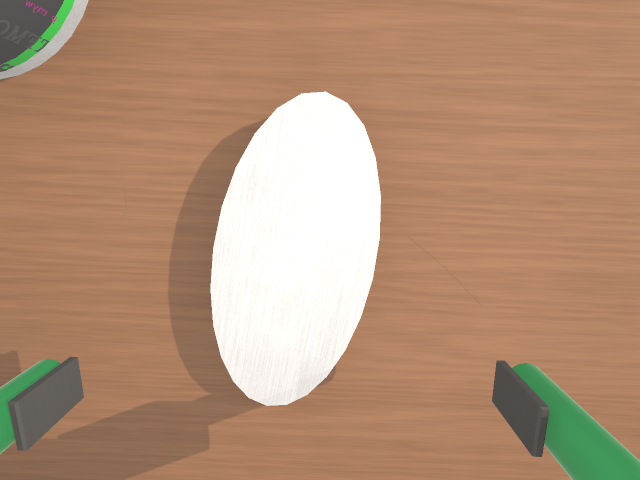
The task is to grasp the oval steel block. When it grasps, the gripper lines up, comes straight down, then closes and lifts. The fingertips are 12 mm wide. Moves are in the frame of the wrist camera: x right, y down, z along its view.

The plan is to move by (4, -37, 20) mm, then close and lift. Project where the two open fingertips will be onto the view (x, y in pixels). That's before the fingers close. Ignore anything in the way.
(138, 239) and (474, 241)

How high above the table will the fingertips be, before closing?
10 mm

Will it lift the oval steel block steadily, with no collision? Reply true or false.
true
